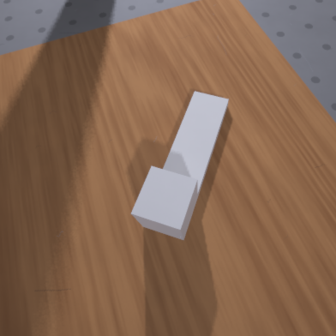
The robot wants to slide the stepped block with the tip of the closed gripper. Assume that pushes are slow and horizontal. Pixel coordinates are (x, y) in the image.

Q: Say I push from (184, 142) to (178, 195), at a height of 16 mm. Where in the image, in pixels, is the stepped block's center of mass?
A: (181, 174)

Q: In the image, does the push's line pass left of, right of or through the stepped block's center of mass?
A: Through it

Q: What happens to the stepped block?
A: It slides along with almost no turn.
